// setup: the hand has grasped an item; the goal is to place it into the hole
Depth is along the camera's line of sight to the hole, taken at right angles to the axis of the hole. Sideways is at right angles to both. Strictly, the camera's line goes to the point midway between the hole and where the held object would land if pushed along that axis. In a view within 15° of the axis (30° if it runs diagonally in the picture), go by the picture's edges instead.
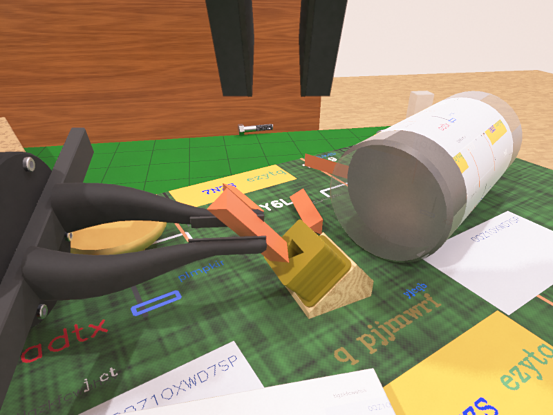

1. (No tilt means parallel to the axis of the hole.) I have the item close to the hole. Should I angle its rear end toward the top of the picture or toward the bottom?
Bottom
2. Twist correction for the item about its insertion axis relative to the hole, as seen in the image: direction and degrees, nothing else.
counterclockwise 26°
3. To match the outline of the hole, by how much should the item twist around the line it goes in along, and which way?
Anticlockwise, 26°.
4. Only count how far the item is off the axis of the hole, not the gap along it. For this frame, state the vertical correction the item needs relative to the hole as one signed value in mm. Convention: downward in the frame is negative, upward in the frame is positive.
+4.1 mm
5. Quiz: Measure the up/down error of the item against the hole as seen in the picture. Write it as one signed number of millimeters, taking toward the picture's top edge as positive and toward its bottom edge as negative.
-4.1 mm
